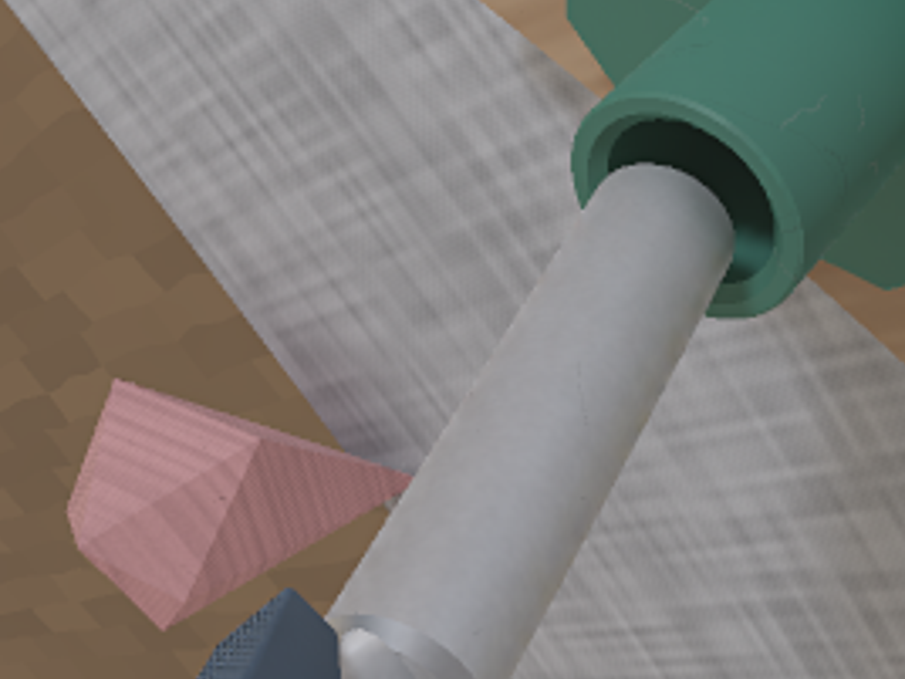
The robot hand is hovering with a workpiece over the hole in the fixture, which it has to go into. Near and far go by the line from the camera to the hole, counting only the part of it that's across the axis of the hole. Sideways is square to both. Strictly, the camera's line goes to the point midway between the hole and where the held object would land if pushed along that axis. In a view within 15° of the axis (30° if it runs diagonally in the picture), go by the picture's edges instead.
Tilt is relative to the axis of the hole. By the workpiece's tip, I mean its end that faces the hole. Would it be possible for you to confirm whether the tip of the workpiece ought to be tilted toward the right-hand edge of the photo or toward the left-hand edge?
It ought to be tilted toward the right-hand edge.

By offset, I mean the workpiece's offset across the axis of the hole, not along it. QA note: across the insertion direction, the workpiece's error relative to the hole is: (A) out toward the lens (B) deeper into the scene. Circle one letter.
B

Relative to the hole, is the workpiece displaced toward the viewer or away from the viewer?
Away from the viewer

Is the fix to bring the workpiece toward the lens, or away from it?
Toward the lens, 0.8 mm.

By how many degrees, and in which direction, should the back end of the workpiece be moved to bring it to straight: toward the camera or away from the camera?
8°, away from the camera
